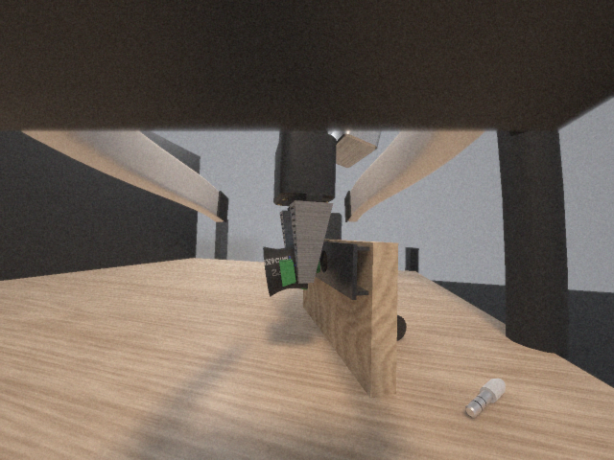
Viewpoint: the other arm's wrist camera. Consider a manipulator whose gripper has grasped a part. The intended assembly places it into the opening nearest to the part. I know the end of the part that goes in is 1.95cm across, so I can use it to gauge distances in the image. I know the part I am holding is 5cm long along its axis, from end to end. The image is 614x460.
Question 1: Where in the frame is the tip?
(318, 262)
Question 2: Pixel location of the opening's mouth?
(323, 261)
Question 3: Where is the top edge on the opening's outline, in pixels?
(323, 250)
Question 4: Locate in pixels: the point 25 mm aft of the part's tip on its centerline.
(292, 266)
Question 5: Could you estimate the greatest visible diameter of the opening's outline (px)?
22
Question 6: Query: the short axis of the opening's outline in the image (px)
7
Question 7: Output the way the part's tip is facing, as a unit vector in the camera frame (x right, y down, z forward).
[0.98, -0.14, 0.14]
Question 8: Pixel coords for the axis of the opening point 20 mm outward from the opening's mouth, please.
(304, 261)
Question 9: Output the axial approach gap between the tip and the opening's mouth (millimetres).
7.1
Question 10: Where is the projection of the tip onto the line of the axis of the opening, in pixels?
(317, 261)
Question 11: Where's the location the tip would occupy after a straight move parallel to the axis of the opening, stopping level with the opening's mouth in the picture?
(324, 262)
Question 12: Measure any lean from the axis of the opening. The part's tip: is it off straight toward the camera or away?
Toward, by 8°.
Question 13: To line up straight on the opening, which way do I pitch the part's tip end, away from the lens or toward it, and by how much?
Away from the lens, 8°
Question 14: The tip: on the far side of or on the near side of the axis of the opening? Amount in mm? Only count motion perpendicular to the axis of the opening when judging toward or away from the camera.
Unclear from this view: probably between 11.0 mm to the near side and 2.0 mm to the far side. I'd look again from closer, or from another side.
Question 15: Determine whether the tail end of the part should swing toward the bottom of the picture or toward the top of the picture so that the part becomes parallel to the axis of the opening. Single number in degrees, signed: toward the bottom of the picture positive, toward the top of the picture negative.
-9
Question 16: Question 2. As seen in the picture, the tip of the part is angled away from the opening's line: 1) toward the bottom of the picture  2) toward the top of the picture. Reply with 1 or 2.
2
